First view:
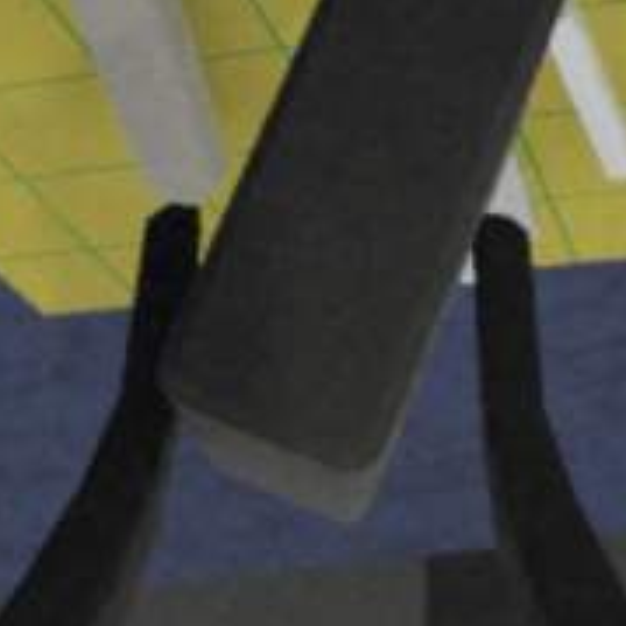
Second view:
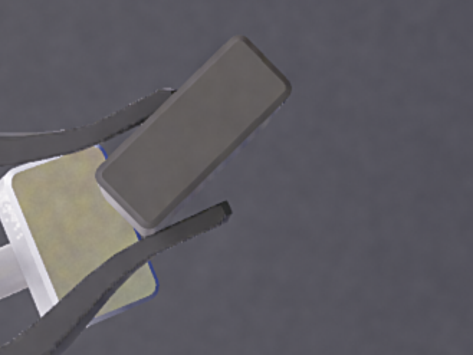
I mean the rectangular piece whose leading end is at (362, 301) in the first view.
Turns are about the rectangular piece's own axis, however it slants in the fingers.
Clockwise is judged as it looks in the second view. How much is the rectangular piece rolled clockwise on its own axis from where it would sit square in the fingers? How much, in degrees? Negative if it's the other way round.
-21
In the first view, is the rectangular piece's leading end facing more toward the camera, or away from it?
Away
